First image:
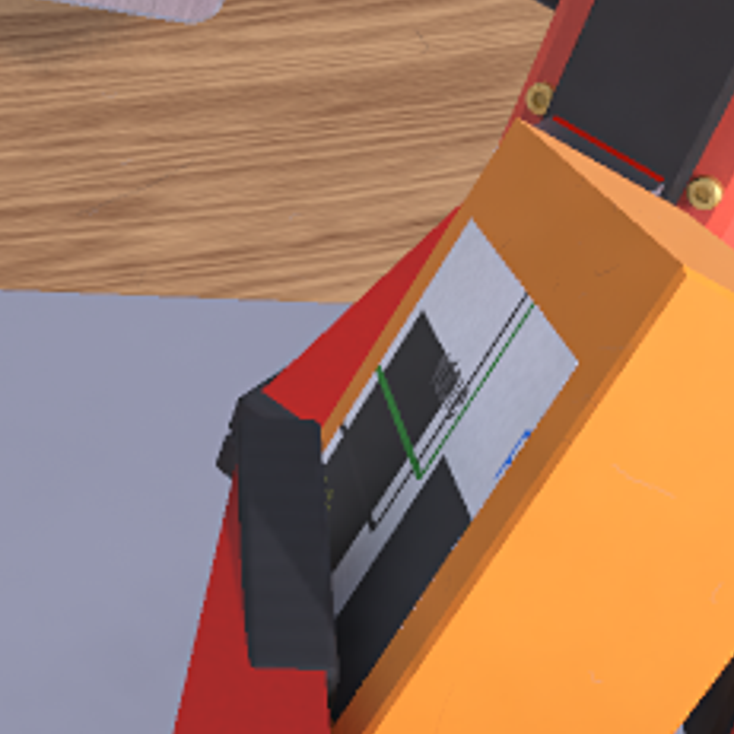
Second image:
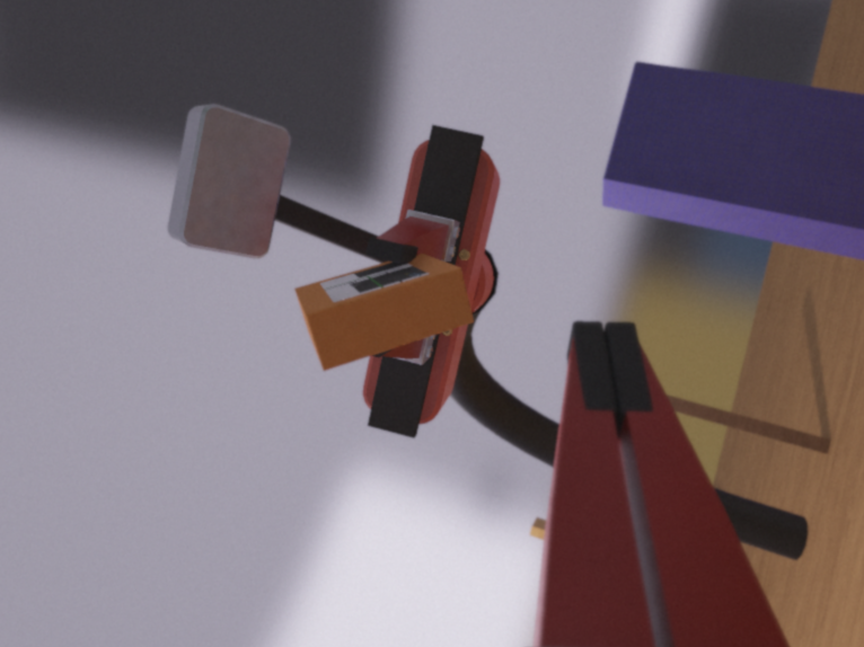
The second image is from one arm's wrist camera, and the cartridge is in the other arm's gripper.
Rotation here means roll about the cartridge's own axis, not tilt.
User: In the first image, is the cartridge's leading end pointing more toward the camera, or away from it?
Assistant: away

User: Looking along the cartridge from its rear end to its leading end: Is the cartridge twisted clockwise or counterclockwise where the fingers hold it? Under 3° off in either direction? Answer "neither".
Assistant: clockwise

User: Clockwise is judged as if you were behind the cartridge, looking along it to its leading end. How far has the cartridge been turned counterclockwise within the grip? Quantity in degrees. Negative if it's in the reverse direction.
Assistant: -27

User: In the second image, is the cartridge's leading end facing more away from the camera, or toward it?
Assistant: toward
